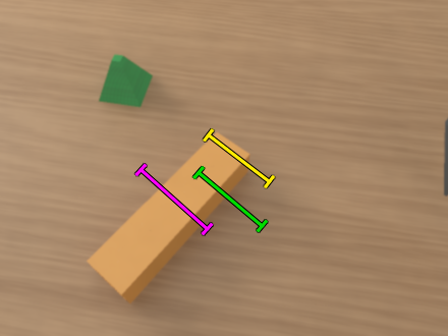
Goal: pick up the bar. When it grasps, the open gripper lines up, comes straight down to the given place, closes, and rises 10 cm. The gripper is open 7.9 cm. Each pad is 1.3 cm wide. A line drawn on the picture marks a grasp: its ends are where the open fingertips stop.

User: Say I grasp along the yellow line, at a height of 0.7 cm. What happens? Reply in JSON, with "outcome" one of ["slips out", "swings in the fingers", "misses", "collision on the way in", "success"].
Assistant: {"outcome": "success"}
